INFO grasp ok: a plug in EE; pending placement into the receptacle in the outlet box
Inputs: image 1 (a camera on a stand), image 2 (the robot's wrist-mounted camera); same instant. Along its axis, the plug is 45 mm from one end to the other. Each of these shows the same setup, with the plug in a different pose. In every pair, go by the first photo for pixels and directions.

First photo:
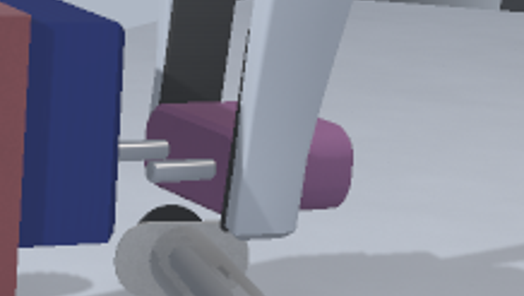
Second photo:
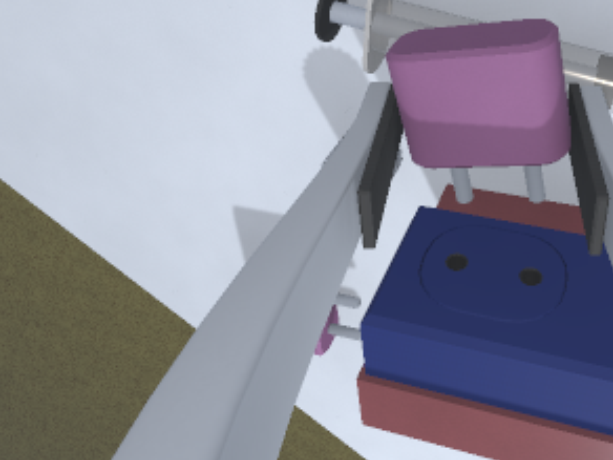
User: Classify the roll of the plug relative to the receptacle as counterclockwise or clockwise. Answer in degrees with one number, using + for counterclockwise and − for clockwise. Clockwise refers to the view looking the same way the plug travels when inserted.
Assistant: 2

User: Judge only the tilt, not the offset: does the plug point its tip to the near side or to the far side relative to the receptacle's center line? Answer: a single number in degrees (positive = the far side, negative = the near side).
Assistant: -11

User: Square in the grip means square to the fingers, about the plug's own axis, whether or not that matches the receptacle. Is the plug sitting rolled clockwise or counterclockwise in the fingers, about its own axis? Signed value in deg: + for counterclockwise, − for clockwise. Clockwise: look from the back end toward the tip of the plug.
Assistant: -11

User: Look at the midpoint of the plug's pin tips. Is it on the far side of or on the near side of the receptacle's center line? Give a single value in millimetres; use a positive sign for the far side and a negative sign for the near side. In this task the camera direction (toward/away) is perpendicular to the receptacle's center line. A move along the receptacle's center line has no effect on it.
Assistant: 2.8

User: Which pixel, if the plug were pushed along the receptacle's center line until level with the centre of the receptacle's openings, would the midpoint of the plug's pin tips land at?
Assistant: (66, 164)

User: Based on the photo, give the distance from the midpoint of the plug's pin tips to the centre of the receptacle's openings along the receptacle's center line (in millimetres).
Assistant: 13.0

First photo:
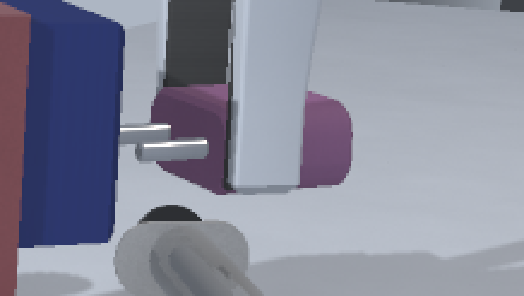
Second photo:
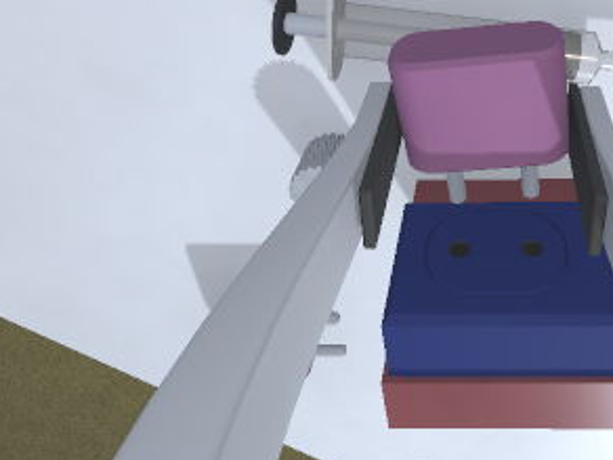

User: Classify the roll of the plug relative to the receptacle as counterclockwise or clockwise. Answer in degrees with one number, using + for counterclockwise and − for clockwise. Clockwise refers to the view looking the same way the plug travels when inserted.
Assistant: 0

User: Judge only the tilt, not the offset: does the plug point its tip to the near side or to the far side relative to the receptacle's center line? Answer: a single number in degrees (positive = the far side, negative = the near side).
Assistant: -4

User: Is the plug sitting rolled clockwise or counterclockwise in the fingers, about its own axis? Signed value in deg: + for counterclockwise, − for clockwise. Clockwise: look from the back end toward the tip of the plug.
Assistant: 0

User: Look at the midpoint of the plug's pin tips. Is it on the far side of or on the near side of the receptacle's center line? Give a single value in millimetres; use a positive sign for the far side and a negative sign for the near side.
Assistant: 1.3

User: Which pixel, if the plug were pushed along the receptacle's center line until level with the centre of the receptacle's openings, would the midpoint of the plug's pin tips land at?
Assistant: (68, 145)

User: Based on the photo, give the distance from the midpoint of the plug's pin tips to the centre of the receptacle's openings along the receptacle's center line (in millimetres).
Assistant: 11.1

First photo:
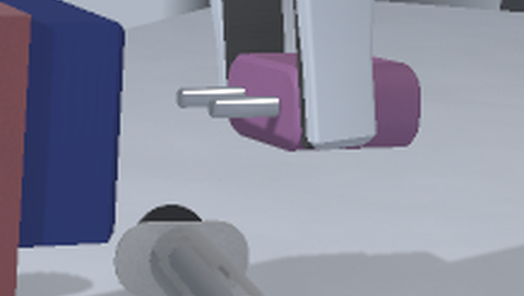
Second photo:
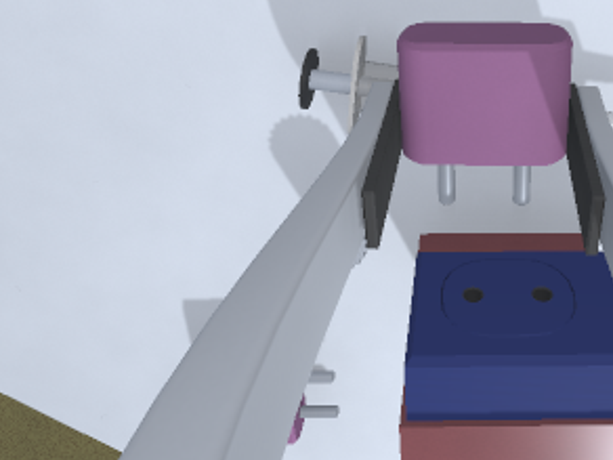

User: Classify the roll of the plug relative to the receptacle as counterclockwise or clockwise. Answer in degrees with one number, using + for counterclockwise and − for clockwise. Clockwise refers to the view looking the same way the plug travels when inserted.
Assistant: -2

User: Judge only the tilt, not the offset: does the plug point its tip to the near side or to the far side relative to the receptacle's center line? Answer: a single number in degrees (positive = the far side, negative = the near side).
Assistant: -1

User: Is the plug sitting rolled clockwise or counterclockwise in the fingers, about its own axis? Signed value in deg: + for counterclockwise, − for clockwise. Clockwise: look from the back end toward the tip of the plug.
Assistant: 0

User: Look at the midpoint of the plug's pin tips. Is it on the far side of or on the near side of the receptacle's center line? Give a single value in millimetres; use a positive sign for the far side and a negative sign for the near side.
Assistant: 6.8

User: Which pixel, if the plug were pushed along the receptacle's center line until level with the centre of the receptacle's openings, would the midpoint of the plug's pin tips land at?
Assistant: (60, 105)

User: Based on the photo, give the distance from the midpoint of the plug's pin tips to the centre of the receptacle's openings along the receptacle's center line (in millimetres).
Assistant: 29.9

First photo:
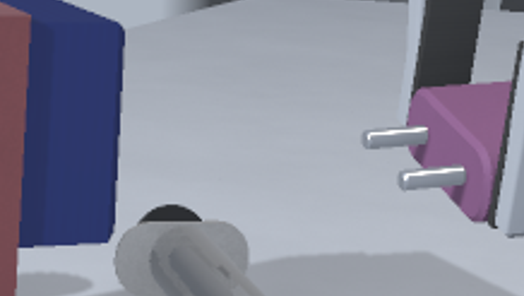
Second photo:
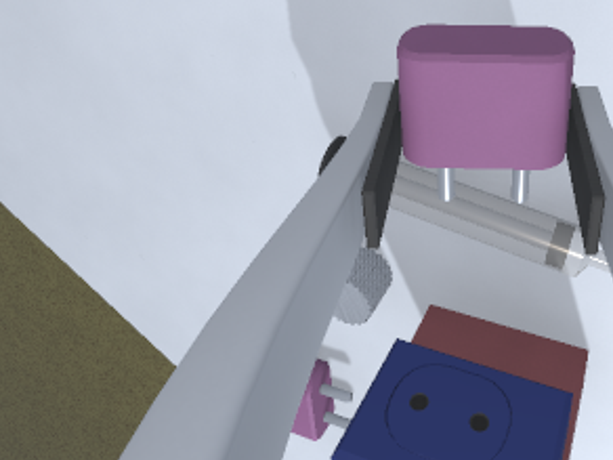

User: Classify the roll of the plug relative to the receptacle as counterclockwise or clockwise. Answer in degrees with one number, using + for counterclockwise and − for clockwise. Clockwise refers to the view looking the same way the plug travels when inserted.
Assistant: 17

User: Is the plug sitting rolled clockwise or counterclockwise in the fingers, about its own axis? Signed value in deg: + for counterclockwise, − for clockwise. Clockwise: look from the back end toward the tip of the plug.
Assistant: 0

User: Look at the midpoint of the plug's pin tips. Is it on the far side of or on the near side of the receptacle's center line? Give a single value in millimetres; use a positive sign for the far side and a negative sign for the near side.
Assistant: -2.2

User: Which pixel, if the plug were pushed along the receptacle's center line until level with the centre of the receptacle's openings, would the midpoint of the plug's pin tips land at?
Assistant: (73, 171)

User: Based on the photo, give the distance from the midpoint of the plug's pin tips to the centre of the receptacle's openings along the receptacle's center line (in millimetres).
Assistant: 70.2
